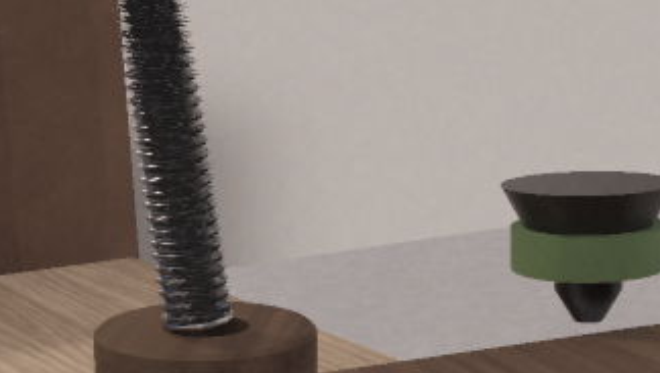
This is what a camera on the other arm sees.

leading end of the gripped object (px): (198, 321)
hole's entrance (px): (206, 326)
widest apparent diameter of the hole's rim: 86 px
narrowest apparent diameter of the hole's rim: 21 px
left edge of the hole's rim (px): (163, 327)
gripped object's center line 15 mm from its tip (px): (171, 142)
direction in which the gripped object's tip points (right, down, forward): [0.10, 0.96, 0.27]
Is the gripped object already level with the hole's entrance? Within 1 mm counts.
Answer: yes
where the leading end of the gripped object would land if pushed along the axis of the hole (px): (199, 330)
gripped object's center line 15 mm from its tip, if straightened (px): (194, 140)
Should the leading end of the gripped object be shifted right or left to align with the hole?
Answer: right
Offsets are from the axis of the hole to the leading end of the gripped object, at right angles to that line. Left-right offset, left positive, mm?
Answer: 1 mm
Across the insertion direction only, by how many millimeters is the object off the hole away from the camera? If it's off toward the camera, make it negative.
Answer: -1 mm
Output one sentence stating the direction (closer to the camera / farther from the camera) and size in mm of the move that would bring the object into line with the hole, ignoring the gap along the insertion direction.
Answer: Move it 1 mm farther from the camera.
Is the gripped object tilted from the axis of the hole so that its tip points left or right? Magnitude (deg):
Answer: 7° right
